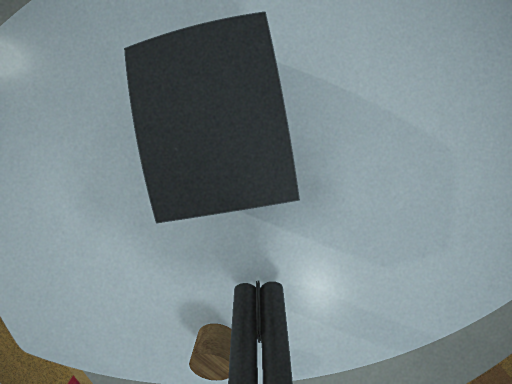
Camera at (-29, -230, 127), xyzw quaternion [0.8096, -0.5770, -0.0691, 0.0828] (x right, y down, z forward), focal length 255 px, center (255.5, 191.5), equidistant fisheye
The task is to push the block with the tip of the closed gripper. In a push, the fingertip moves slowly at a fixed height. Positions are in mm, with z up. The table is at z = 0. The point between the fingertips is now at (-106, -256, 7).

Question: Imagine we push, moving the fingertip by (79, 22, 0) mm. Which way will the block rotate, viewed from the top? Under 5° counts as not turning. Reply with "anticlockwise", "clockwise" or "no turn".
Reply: anticlockwise
